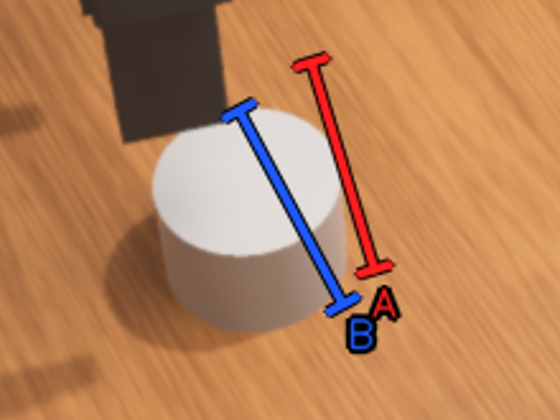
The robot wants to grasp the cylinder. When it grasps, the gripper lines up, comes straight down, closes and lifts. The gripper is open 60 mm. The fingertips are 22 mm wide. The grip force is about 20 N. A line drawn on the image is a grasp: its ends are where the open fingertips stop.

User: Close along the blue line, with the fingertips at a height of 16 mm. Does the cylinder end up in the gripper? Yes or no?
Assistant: Yes
